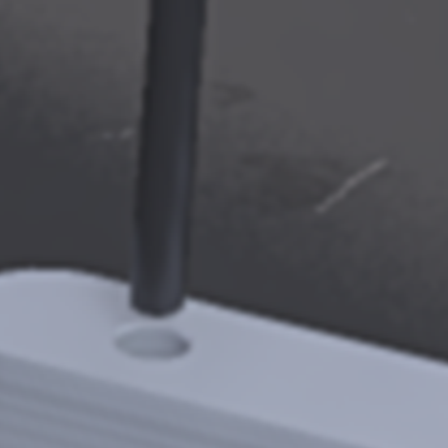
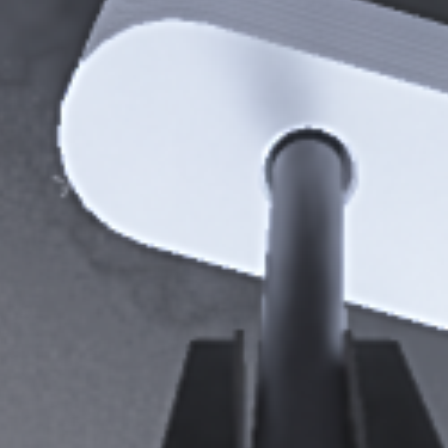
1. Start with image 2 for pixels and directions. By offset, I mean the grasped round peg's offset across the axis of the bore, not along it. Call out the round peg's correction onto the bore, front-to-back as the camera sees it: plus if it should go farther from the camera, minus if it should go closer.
+1.2 mm
